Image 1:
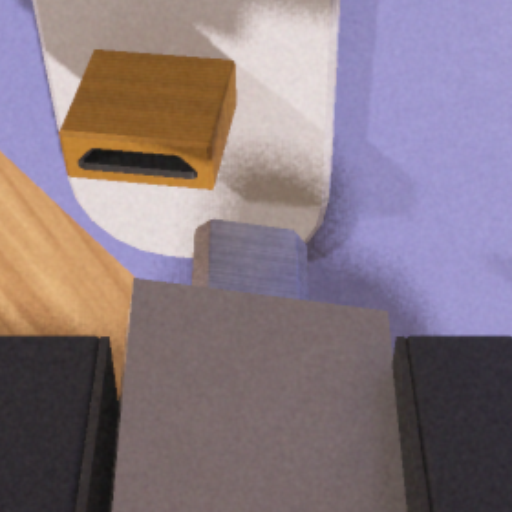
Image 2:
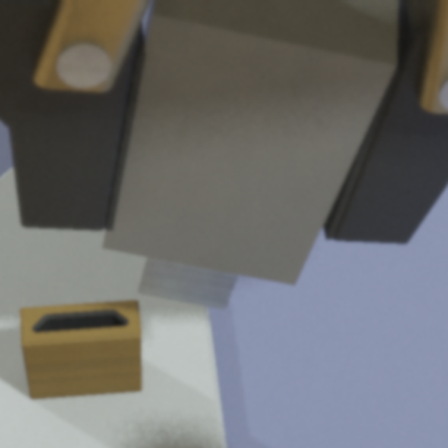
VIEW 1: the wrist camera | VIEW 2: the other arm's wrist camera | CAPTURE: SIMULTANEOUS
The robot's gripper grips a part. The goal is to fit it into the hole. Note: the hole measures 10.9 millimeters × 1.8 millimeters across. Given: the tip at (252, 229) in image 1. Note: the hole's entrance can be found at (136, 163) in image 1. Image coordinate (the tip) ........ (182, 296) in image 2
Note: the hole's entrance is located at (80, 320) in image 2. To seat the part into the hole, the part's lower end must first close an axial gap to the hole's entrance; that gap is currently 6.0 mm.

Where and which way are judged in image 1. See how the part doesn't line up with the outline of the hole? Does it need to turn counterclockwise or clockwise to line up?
counterclockwise
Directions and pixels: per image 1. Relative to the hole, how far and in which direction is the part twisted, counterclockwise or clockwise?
It's twisted 12° clockwise.
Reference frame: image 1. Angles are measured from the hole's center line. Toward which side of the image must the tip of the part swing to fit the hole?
Right
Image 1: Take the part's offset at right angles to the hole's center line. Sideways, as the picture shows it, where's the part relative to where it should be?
Too far right
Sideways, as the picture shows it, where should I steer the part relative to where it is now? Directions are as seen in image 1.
Further left
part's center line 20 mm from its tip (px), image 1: (252, 401)
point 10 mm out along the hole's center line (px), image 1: (111, 234)
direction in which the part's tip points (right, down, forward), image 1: [0.00, -0.81, 0.59]
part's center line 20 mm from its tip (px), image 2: (217, 189)
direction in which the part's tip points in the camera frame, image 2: [-0.16, 0.48, 0.86]
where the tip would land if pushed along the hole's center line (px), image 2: (180, 324)
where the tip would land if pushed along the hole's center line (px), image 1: (262, 187)
